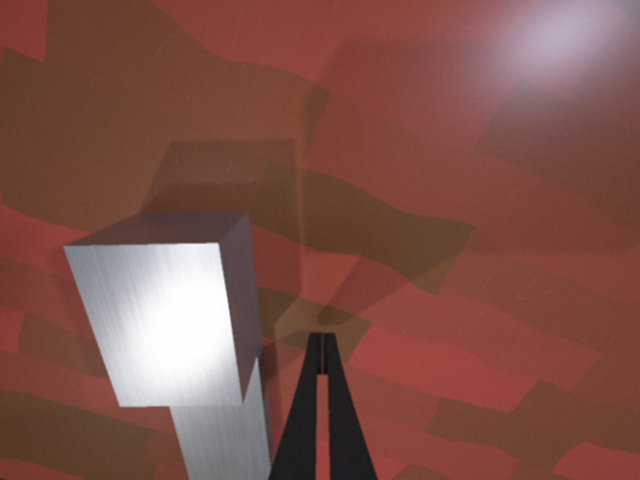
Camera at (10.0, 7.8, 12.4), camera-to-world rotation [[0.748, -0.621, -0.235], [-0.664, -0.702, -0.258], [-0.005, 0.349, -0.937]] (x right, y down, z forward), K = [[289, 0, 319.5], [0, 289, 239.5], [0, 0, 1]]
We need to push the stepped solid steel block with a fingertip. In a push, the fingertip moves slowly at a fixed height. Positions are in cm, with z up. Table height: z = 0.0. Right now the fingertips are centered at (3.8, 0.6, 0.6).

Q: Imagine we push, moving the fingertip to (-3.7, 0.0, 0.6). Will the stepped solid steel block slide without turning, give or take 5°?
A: No
